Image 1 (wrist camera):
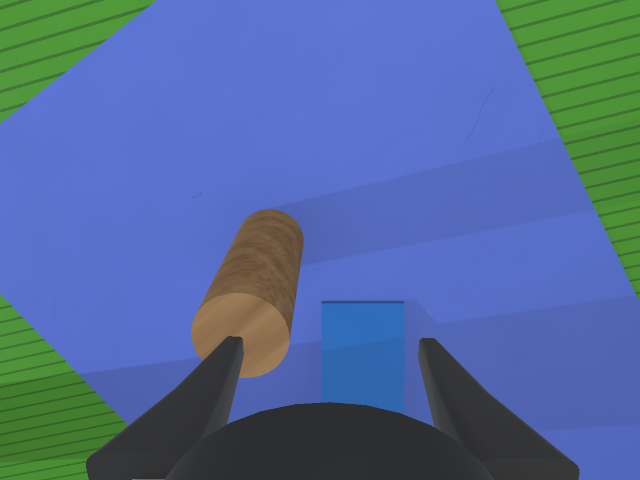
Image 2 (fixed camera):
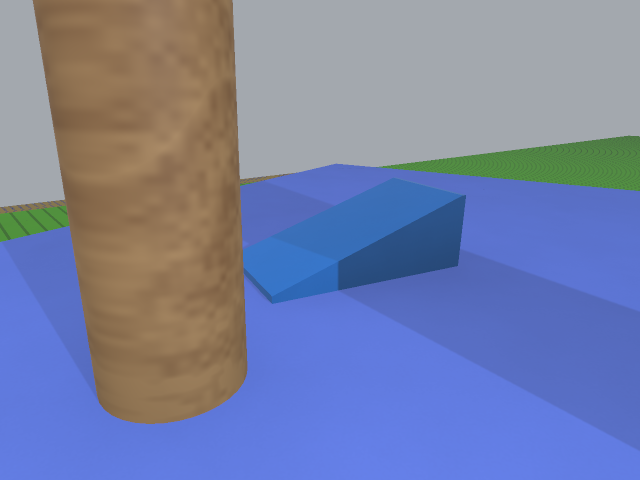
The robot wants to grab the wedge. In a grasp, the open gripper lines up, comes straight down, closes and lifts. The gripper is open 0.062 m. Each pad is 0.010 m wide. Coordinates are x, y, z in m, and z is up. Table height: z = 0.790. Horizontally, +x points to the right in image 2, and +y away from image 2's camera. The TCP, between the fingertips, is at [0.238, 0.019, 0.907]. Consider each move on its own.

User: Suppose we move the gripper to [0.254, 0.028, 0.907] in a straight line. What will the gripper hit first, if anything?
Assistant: Nothing

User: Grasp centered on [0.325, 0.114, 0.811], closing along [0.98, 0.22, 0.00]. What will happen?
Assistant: It slips out as the fingers close.

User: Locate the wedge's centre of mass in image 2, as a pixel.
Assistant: [368, 236]
